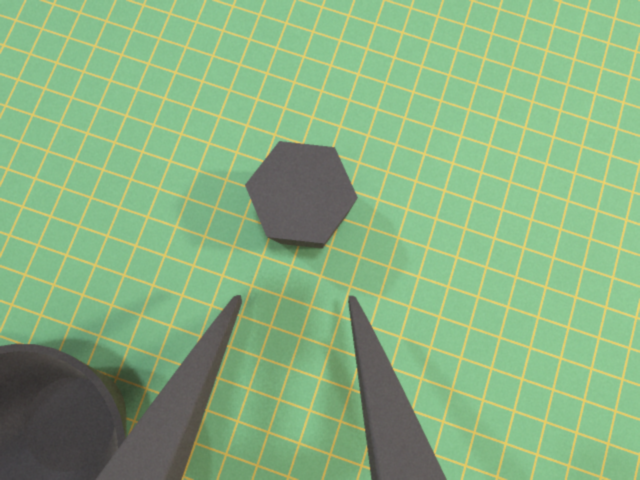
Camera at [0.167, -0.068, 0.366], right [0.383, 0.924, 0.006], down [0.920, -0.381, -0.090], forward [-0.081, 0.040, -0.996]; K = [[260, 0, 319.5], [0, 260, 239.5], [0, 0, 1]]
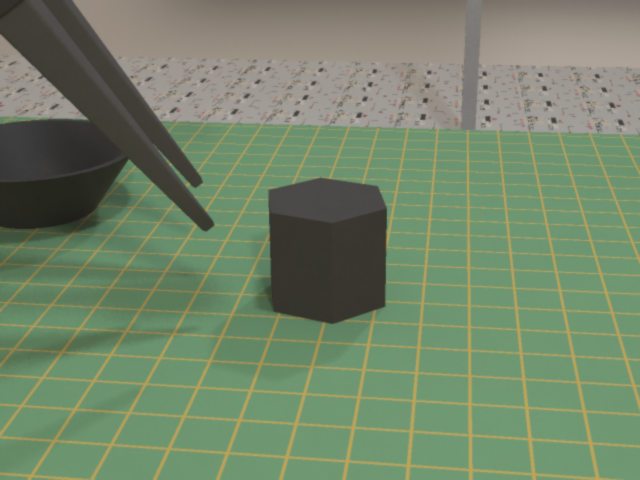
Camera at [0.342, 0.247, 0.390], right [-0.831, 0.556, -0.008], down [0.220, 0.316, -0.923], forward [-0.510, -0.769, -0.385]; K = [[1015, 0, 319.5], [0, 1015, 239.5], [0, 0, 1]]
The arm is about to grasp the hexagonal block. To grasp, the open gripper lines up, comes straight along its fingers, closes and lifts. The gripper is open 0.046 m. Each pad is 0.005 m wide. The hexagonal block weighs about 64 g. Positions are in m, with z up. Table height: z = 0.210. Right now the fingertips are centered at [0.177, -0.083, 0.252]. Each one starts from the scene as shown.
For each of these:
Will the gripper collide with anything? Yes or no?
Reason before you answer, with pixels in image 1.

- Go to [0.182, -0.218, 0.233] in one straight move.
Path of the gripper's tip: [295, 298] to [43, 412]
Height above the table: 0.042 m to 0.023 m
After 0.076 m, a finger hits the bowl at [91, 371].
Answer: Yes

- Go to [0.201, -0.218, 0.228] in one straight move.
Path of the gripper's tip: [295, 298] to [66, 444]
Height above the table: 0.042 m to 0.018 m
After 0.072 m, a finger hits the bowl at [107, 391].
Answer: Yes
